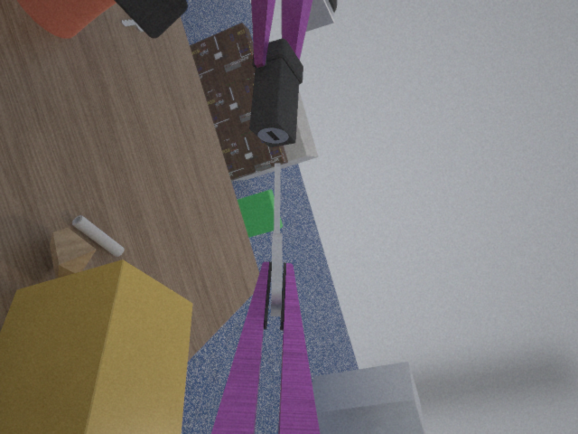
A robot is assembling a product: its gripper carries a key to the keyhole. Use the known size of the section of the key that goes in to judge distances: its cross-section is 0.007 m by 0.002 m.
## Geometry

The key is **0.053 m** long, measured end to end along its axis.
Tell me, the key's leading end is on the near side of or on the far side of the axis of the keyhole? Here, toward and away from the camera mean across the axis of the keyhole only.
Near side

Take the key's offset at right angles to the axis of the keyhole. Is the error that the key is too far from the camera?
No

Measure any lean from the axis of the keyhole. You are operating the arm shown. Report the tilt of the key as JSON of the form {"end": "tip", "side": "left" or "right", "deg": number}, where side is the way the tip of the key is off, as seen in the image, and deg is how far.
{"end": "tip", "side": "left", "deg": 3}

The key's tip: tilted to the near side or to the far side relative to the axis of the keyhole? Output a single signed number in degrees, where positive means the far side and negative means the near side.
8

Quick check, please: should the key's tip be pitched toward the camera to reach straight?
Yes

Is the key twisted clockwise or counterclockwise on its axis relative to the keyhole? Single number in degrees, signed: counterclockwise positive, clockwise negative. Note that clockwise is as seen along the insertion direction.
-28

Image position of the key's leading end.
[277, 164]

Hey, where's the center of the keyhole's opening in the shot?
[273, 135]

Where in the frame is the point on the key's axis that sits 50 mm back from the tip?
[276, 303]

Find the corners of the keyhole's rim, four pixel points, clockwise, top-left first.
[265, 132], [271, 130], [280, 139], [274, 140]

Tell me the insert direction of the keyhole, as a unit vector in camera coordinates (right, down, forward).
[0.06, -0.96, 0.28]

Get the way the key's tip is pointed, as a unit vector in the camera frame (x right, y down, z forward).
[0.00, -0.91, 0.41]

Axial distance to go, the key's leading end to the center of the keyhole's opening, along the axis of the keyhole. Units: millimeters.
20.7 mm

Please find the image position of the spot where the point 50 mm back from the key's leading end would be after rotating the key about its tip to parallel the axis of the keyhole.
[267, 305]

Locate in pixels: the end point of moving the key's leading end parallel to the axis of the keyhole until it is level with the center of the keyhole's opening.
[281, 114]

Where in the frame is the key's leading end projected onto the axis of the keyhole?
[269, 181]
